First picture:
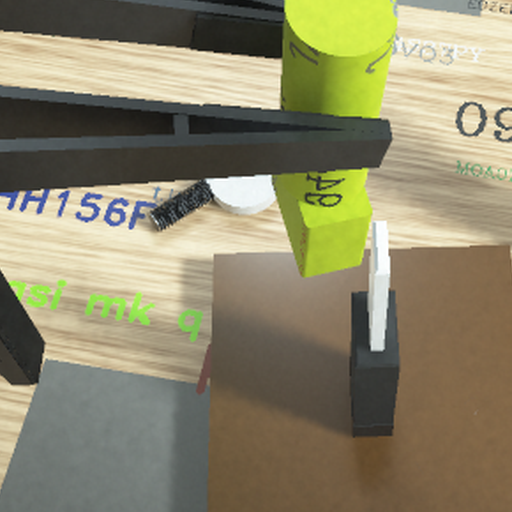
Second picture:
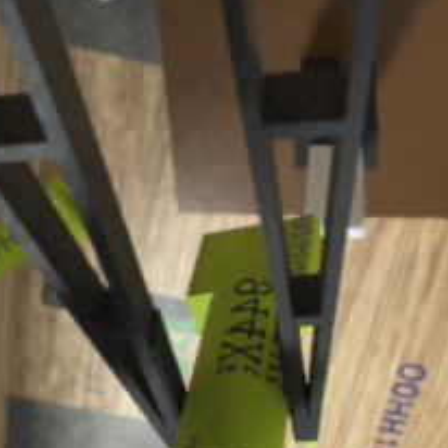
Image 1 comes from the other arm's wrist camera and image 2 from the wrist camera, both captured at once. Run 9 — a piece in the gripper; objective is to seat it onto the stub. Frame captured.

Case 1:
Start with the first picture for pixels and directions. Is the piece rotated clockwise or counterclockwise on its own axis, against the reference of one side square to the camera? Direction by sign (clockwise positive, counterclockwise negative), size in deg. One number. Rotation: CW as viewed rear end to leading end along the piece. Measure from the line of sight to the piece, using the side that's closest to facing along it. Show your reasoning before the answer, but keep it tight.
Across its leading end, its midline runs from (285, 227) to (345, 214)
Square to the camera, that would run from (284, 217) to (346, 225)
So it's rolled about 22° counterclockwise
Answer: -22

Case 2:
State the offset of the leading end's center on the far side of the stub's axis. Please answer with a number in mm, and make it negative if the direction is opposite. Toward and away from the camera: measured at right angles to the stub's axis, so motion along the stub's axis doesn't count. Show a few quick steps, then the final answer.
The first picture: leading end at (315, 221), stub at (380, 245)
The second picture: leading end at (266, 248), stub at (333, 231)
Let g be the gap along the axis, d the offset away from the first picture's camera, and s the offset to the right in the first picture
s ≈ -12.6 mm
In the first picture it looks 3.5 mm out along the axis: 0.5 g + 0.86 d + 0.05 s = 3.5
In the second picture it looks -11.8 mm across the axis (right is positive): 1.0 d - 0.05 s = -11.8
Solving: g = 29.6 mm, d = -12.4 mm
Answer: -12.4

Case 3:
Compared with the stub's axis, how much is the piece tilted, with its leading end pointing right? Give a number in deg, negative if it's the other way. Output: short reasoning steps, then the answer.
Leading end at (315, 221)
50 mm back along its center line: (338, 37)
If it were straight, that would be at (306, 24)
The difference has a component of 32.1 px right
At about 7.52 px/mm, that's 32.1 / 7.52 = 4.3 mm
Its rear end leans asin(4.3 / 50) = 5° that way, so its leading end points left
Answer: -5

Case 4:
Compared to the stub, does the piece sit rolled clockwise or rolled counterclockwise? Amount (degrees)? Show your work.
Across its leading end, its midline runs from (285, 227) to (345, 214)
Matched to the stub, that would run from (284, 220) to (346, 221)
So it's rolled about 15° counterclockwise
Answer: 15 degrees counterclockwise

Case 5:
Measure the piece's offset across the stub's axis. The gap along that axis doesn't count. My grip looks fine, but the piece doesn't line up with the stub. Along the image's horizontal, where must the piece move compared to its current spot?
To the right of it.

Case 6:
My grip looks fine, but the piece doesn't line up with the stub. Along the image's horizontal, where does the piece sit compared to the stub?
To the left of it.

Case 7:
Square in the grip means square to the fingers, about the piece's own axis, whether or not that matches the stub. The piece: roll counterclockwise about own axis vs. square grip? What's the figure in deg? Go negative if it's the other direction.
10

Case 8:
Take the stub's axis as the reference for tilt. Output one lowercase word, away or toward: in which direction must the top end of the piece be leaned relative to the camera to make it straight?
away
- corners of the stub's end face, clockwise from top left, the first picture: (375, 222), (383, 222), (386, 269), (378, 269)
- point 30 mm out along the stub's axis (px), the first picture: (386, 162)
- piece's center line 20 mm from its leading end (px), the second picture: (253, 321)
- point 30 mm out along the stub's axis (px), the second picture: (332, 312)
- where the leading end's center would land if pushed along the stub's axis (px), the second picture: (276, 173)
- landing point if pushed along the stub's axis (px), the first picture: (318, 297)
